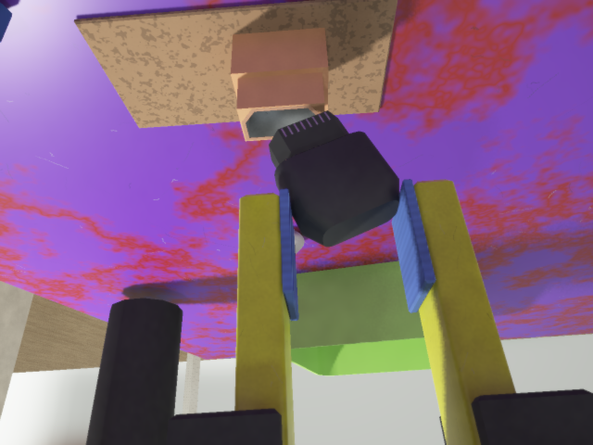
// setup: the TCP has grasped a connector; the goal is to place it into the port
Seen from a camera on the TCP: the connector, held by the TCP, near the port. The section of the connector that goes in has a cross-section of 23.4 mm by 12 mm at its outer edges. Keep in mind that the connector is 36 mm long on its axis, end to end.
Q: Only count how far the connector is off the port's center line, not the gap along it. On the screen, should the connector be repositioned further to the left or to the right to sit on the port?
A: It should be repositioned further to the left.
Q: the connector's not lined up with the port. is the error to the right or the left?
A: to the right
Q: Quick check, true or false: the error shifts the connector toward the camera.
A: True
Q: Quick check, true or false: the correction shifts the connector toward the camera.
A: False
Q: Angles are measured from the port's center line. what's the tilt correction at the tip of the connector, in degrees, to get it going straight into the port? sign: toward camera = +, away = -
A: +5°
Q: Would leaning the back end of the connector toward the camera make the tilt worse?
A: Yes
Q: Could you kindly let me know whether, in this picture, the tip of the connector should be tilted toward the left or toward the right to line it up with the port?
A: The tip should be tilted toward the right.
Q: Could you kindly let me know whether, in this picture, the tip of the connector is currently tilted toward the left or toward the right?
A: The tip is tilted toward the left.
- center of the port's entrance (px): (282, 123)
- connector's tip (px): (303, 133)
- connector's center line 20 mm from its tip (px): (333, 179)
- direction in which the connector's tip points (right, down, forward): [-0.41, -0.77, 0.49]
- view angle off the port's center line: 49°
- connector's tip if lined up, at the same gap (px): (283, 143)
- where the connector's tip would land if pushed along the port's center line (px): (302, 113)
